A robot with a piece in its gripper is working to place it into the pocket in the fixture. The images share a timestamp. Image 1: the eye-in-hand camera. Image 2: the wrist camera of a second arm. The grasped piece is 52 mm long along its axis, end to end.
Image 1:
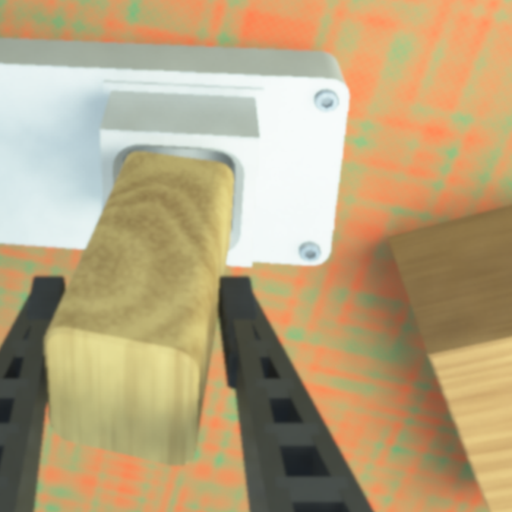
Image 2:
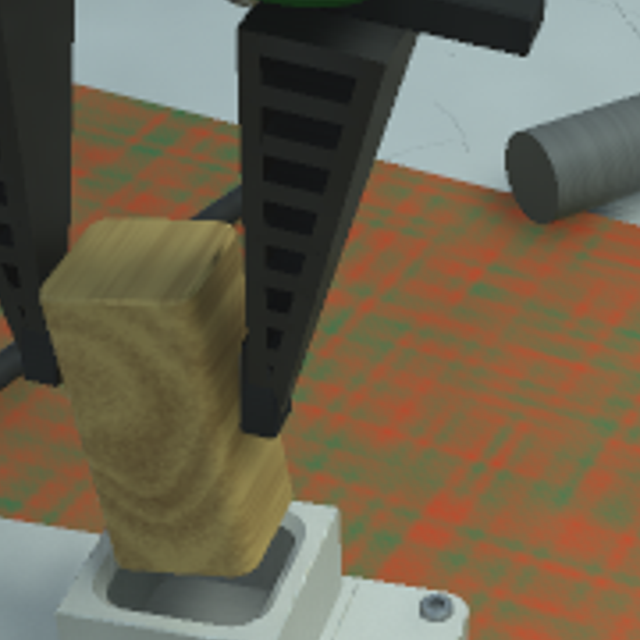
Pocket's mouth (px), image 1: (177, 201)
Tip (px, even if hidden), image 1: (178, 200)
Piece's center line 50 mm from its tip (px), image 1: (121, 391)
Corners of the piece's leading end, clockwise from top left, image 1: (128, 150), (231, 164), (226, 250), (128, 234)
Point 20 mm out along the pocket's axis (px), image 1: (172, 263)
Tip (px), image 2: (206, 529)
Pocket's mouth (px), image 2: (201, 556)
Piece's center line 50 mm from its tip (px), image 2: (140, 267)
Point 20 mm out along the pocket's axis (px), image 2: (190, 462)
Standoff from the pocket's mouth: 4 mm
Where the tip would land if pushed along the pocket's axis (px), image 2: (208, 546)
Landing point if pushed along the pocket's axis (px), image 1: (178, 191)
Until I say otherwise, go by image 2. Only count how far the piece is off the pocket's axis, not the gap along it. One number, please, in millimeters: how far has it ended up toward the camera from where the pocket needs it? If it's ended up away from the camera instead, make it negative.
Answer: -3 mm
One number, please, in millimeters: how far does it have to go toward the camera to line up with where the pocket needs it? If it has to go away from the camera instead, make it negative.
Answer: +3 mm
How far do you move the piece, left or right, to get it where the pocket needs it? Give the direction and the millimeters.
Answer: 1 mm left
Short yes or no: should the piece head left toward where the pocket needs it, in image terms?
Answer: Yes
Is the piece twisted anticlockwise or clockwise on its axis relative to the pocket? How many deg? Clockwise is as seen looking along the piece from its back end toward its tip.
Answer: 0 degrees
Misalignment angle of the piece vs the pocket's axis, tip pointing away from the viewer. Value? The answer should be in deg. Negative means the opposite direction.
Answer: -4
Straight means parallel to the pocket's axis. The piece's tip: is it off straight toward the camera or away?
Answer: Toward, by 4°.
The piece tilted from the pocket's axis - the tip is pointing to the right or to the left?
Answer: Right
